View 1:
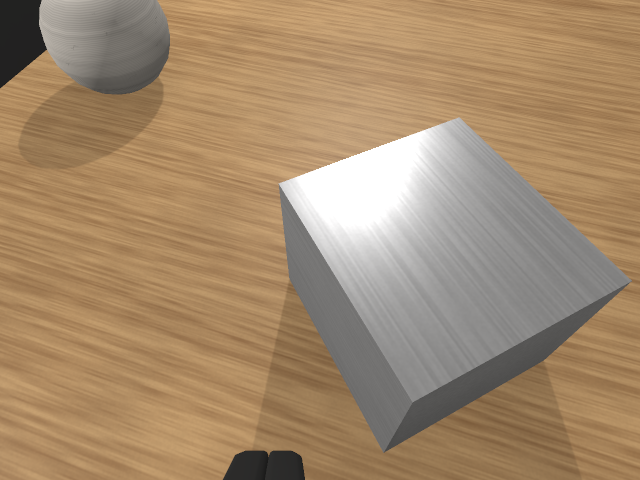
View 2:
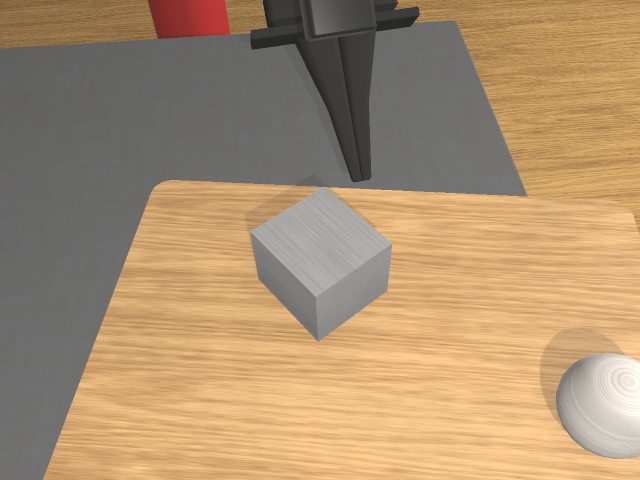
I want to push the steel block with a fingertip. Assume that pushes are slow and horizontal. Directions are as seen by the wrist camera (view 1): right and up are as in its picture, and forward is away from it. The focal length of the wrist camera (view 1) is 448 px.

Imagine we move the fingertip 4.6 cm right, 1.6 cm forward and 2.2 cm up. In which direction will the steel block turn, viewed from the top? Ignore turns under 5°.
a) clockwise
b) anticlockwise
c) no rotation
b
